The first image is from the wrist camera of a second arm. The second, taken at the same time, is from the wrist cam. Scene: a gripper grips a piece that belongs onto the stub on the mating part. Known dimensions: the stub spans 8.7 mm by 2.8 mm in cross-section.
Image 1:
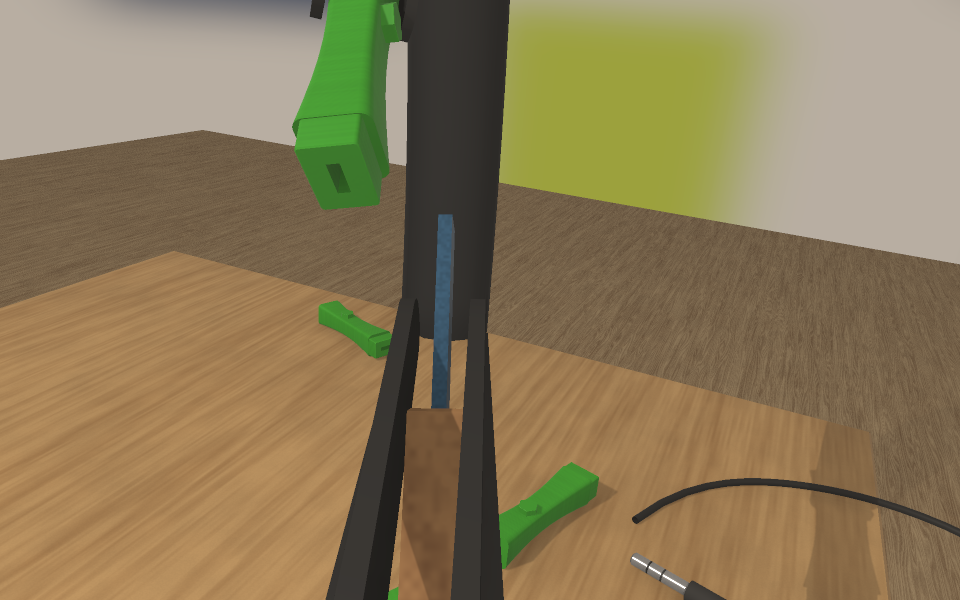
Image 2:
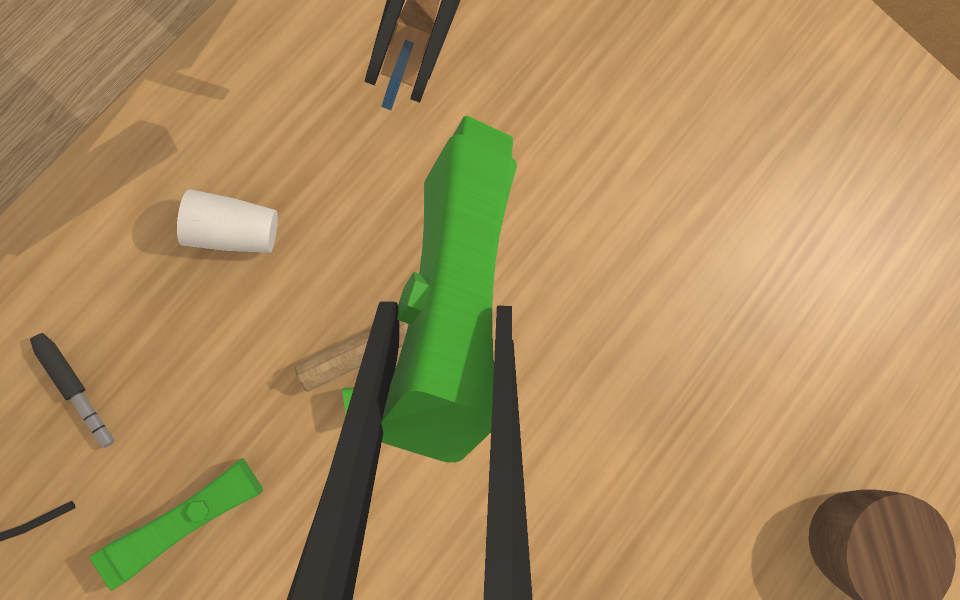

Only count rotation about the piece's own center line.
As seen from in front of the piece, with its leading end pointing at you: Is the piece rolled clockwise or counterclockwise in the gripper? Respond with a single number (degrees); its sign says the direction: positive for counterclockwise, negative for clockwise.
26
